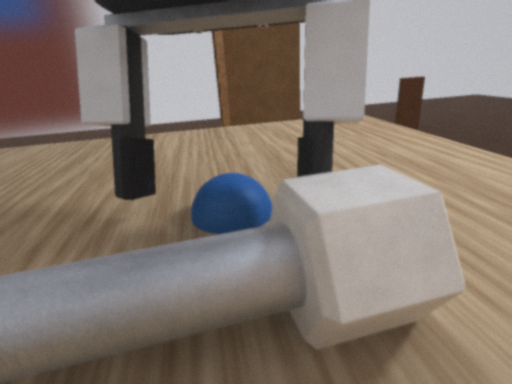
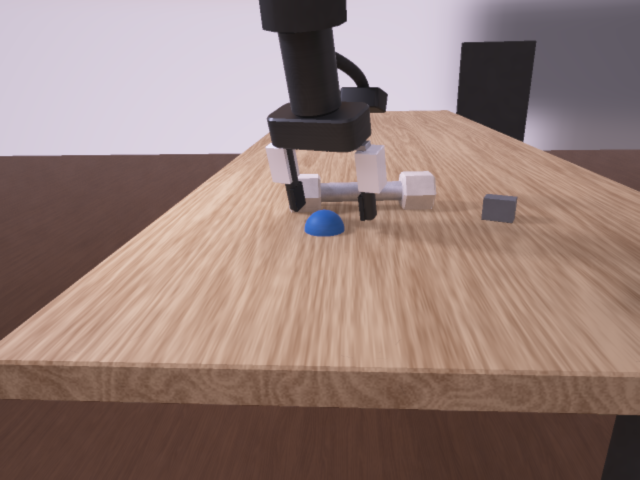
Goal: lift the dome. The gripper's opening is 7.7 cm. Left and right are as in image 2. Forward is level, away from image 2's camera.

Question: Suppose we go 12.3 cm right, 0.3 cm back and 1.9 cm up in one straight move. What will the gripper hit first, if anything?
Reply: Nothing
